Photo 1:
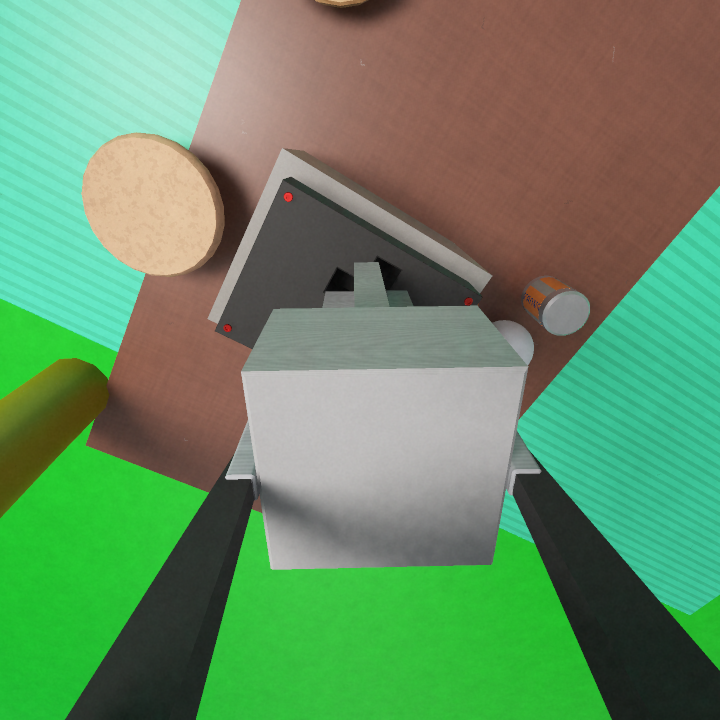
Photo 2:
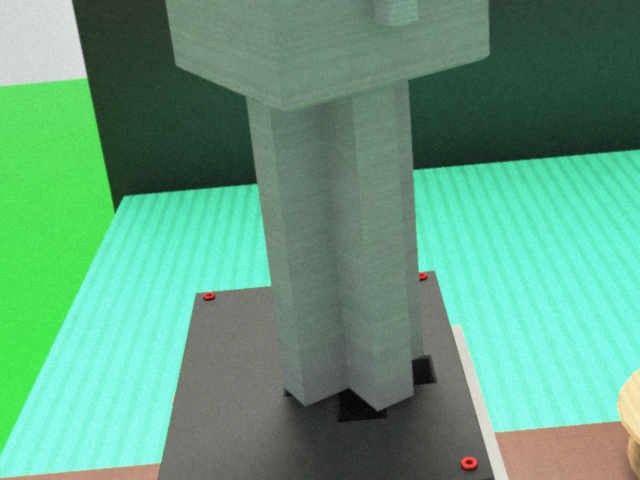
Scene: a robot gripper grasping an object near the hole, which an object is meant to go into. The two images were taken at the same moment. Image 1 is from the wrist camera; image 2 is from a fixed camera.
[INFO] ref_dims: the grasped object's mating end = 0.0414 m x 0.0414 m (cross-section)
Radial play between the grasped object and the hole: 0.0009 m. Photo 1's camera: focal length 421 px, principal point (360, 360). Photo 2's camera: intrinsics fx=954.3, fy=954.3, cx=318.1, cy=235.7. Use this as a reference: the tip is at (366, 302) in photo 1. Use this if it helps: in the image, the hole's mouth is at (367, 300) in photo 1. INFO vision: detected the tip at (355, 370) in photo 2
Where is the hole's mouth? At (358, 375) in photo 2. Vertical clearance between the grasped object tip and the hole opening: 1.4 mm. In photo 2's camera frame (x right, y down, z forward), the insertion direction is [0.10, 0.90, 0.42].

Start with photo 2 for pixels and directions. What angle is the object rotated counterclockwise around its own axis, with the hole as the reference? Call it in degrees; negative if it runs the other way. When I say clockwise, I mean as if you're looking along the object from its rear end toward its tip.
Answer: 30
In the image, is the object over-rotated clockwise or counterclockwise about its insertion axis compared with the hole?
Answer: counterclockwise
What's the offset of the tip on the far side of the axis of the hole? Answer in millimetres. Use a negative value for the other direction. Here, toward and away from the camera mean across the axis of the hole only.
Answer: 0.4
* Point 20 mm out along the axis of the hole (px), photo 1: (369, 313)
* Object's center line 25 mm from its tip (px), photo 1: (368, 319)
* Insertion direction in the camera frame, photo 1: [-0.02, -0.43, 0.90]
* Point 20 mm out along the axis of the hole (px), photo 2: (353, 316)
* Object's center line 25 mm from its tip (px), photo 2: (348, 296)
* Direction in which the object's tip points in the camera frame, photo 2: [0.10, 0.90, 0.42]
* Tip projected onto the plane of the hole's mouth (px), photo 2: (355, 374)
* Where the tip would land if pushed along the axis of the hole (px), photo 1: (366, 301)
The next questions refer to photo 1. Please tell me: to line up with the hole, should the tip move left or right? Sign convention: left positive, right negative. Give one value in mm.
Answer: -0.9
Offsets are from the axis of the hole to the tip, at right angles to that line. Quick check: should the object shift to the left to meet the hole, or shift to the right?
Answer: It should shift to the right.
